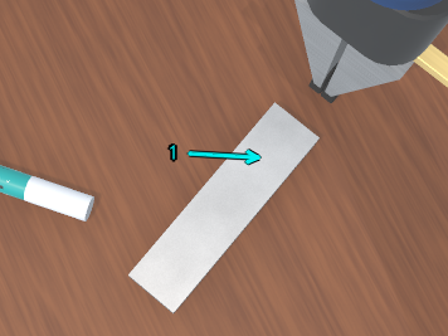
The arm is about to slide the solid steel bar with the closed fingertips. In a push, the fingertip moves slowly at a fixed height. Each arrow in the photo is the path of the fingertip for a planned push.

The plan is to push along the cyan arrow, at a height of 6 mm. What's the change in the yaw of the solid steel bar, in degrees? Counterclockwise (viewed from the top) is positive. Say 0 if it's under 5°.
-18
